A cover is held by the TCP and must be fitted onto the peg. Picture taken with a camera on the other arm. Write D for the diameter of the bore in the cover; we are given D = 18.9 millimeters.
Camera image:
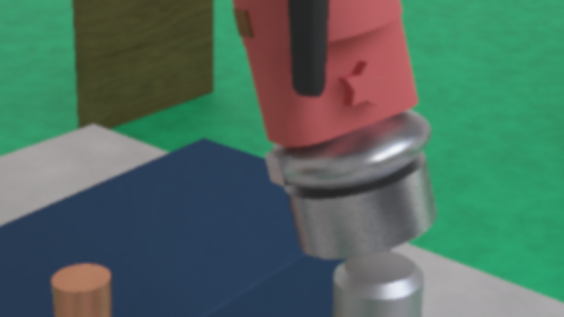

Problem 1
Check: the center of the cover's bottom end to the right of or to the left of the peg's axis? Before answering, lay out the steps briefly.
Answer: Leading end at [368, 228], peg at [379, 266]
Gap along the axis ≈ 8.0 mm
Pushed straight on, it lands at [366, 265]
Its miss has a component of 13.2 px to the left
Scale that way ≈ 5.21 px/mm
Offset = 13.2 / 5.21 = 2.5 mm
So: Left

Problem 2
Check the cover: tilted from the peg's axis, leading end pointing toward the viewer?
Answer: Yes

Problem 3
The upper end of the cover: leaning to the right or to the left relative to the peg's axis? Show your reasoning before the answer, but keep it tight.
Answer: Leading end at [368, 228]
30 mm back along its center line: [335, 80]
If it were straight, that would be at [375, 82]
The difference has a component of 40.5 px to the left
At about 5.51 px/mm, that's 40.5 / 5.51 = 7.4 mm
Its upper end leans asin(7.4 / 30) = 14° that way, so its leading end points to the right
So: Left
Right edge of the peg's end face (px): [414, 267]
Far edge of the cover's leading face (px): [371, 203]
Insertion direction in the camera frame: [-0.09, 0.93, 0.34]
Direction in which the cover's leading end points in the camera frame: [0.16, 0.95, 0.27]
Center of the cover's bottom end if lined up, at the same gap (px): [381, 230]
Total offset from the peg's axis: 2.6 mm
